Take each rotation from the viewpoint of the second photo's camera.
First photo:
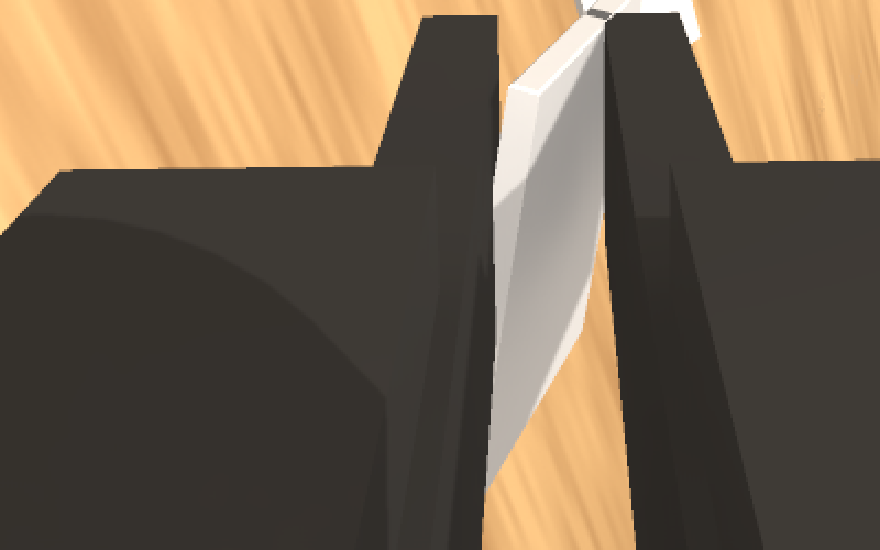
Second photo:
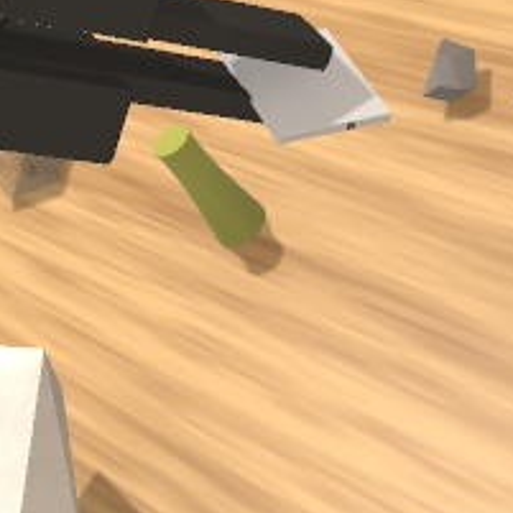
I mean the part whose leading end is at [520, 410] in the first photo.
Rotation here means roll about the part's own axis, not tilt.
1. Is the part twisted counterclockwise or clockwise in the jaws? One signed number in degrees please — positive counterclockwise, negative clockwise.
20

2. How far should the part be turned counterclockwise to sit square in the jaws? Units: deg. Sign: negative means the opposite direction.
-20
